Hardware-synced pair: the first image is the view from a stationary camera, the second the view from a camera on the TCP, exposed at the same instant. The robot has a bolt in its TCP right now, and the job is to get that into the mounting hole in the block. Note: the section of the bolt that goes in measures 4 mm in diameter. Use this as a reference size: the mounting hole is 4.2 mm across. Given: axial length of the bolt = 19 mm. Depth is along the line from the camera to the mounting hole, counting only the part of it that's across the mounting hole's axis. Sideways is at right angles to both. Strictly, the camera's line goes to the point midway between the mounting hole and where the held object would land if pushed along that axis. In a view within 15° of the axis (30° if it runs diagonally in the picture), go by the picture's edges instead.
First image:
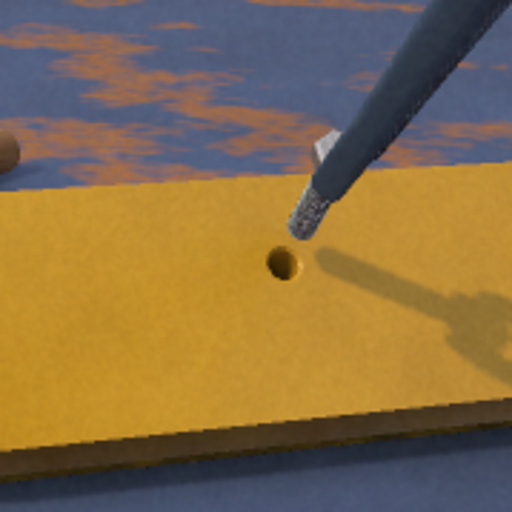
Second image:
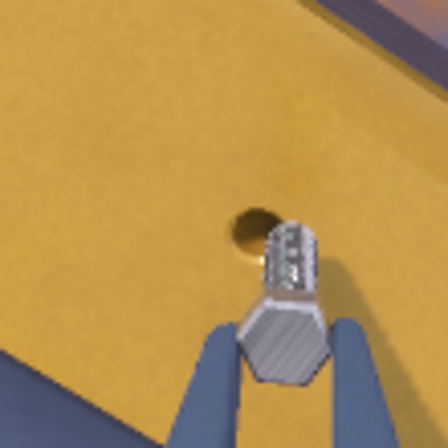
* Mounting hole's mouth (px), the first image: (284, 264)
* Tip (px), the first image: (300, 228)
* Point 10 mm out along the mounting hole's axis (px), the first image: (312, 237)
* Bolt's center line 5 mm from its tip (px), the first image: (311, 208)
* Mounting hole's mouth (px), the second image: (258, 236)
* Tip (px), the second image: (292, 245)
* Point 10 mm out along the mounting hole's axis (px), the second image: (247, 305)
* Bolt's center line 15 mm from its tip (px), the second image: (286, 324)
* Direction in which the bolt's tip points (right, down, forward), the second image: [0.01, -0.48, 0.88]
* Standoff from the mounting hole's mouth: 4 mm
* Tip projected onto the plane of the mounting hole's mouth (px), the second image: (296, 216)
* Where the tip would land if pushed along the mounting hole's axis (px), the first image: (288, 240)
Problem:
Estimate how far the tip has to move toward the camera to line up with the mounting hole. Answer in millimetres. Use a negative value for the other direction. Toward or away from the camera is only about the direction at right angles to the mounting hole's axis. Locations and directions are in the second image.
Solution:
-2
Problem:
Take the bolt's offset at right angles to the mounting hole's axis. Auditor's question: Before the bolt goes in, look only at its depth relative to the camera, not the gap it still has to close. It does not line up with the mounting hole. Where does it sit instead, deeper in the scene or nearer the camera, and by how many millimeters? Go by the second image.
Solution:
Nearer the camera, 2 mm
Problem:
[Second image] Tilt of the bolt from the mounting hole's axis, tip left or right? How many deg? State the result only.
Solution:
Left, 1 degree
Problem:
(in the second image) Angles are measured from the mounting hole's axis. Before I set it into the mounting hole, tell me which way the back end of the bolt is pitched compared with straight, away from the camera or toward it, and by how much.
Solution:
Toward the camera by 10°
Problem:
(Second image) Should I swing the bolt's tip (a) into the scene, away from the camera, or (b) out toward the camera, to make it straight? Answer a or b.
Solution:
b
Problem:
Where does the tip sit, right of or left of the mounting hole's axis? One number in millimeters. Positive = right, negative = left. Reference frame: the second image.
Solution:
3
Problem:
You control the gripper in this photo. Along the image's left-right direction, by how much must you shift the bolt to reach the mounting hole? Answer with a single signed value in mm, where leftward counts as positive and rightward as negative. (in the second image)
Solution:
+3 mm
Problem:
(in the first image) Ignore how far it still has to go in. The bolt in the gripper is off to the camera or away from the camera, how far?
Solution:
Away from the camera, 3 mm.
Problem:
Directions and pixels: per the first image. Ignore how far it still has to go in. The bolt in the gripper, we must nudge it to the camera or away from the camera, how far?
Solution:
To the camera, 3 mm.
